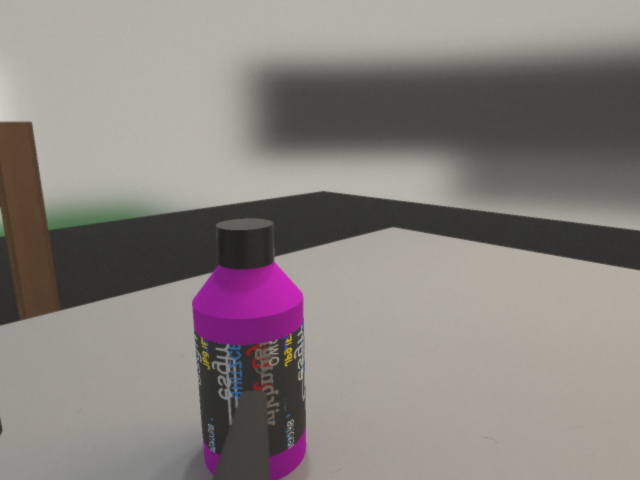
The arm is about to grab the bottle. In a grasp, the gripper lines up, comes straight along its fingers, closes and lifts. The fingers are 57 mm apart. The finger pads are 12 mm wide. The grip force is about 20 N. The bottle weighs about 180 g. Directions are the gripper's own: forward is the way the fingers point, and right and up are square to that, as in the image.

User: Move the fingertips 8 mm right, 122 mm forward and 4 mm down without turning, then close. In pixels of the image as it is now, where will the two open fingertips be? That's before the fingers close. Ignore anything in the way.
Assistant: (177, 273) and (294, 271)

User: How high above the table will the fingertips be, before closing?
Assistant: 105 mm

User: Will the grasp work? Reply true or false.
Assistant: false

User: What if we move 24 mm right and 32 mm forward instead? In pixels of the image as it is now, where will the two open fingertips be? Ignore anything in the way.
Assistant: (149, 351) and (337, 347)

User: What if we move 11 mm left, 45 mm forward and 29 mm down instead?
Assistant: (66, 412) and (232, 408)

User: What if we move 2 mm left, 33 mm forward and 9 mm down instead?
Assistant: (65, 378) and (250, 374)

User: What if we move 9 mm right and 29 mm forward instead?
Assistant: (93, 357) and (286, 353)
